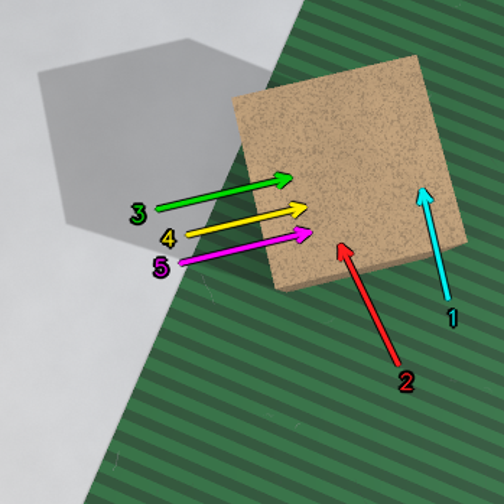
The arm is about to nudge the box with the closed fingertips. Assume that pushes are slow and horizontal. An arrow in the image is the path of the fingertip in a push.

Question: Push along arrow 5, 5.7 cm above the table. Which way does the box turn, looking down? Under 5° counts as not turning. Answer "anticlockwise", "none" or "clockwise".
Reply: anticlockwise

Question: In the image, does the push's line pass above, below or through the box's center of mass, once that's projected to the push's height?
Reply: Below it

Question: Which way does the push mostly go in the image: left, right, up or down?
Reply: right

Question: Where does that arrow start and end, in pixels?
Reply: From [181, 263] to [308, 232]
